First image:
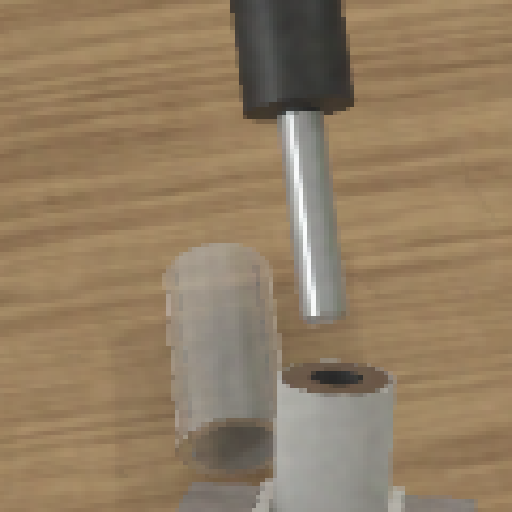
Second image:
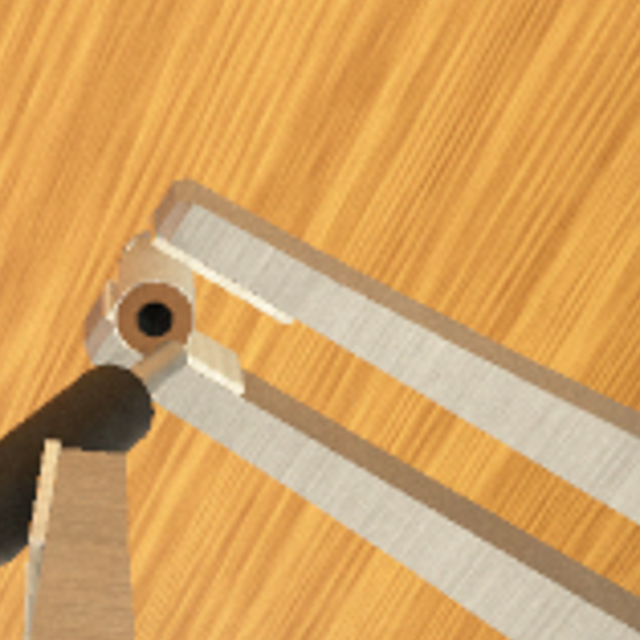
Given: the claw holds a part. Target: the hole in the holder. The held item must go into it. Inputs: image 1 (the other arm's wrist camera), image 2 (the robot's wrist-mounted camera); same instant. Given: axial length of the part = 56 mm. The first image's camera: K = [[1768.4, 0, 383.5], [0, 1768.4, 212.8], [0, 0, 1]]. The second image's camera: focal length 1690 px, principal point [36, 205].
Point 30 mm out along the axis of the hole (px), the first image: [351, 22]
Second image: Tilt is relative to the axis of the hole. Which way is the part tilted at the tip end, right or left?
Right
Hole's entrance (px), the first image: [336, 378]
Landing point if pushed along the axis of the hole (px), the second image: [173, 338]
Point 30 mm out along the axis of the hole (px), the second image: [153, 412]
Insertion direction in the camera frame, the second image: [0.07, -0.25, 0.96]
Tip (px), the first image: [325, 323]
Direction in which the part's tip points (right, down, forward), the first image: [0.13, 0.98, -0.13]
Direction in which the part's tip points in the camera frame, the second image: [0.43, -0.23, 0.87]
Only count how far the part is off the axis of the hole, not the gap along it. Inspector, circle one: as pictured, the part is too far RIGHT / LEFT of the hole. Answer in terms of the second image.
Right
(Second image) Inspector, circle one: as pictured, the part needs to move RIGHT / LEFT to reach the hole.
Left
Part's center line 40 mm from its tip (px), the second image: [23, 482]
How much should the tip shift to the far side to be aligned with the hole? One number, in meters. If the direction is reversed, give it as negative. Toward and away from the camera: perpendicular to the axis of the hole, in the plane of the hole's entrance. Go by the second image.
-0.0024
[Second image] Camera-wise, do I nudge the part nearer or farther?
nearer
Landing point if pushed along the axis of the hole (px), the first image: [323, 388]
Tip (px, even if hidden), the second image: [174, 354]
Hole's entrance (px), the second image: [154, 319]
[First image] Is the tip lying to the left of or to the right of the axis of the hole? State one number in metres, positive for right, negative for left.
-0.0011
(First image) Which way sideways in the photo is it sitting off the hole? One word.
left
